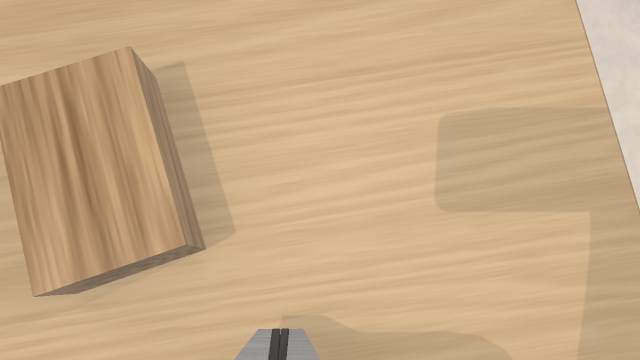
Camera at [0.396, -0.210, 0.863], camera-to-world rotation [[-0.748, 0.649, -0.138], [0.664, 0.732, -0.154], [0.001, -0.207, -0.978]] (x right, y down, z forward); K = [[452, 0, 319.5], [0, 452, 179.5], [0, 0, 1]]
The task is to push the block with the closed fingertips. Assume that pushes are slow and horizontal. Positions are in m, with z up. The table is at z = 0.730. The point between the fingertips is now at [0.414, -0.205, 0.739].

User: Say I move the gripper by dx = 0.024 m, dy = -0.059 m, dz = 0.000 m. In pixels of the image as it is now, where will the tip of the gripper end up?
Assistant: [74, 227]

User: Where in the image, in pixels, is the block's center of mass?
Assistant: [102, 172]

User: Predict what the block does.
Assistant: It slides, and turns clockwise by about 25° (seen from above).
